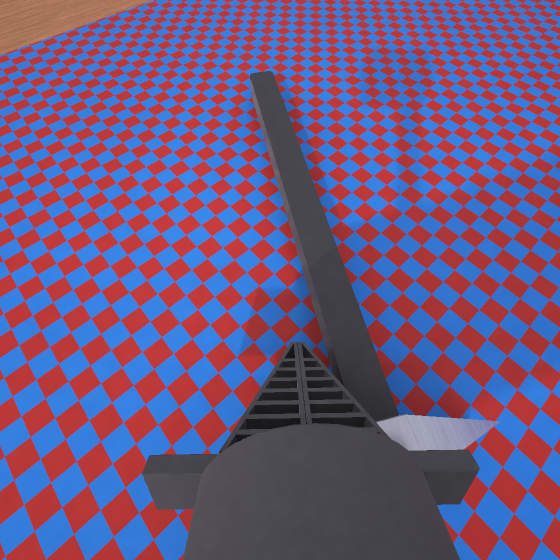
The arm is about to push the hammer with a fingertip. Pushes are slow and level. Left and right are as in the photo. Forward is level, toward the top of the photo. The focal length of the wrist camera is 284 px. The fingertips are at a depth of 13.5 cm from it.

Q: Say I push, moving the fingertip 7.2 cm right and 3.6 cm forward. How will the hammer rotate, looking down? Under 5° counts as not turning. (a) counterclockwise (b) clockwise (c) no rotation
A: b

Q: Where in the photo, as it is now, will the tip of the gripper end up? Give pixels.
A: [431, 283]

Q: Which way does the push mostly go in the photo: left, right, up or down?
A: right

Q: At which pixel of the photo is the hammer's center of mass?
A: [358, 389]
